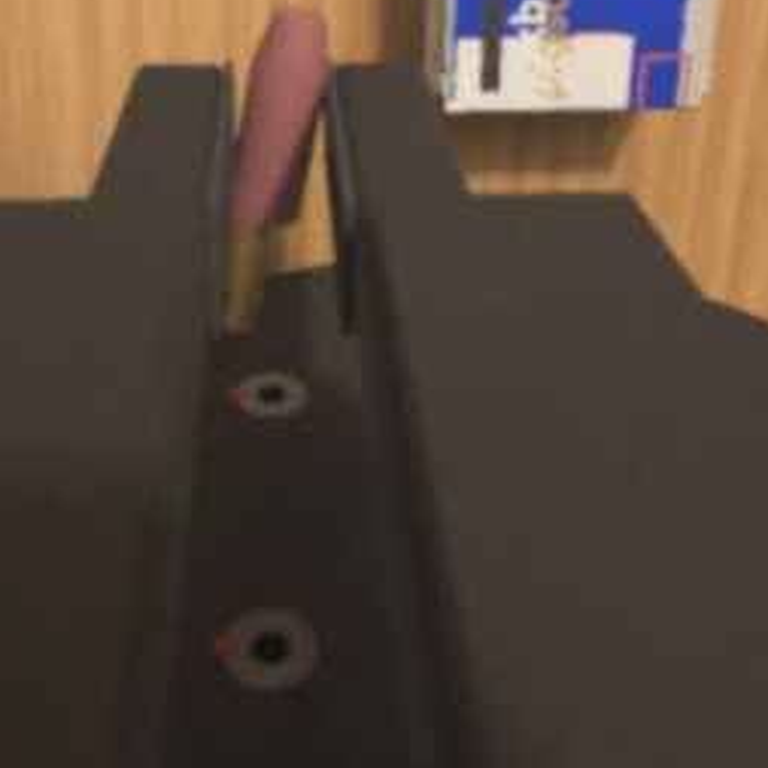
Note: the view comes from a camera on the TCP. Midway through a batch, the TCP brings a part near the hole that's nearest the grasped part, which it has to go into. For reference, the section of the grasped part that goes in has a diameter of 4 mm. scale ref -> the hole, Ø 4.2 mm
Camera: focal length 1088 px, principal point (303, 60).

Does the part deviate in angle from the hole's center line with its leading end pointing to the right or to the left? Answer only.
left
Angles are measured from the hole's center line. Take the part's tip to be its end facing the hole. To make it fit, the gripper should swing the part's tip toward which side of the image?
Right
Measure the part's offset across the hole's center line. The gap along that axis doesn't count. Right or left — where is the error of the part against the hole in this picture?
Left
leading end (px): (239, 328)
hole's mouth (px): (271, 394)
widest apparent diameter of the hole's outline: 30 px
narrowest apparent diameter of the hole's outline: 18 px
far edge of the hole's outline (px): (271, 385)
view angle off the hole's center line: 55°
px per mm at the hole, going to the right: 7.3
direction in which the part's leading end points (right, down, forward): [-0.18, 0.93, 0.31]
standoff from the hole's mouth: 0.0105 m
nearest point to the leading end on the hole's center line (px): (270, 328)
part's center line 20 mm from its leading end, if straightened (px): (236, 192)
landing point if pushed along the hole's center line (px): (241, 394)
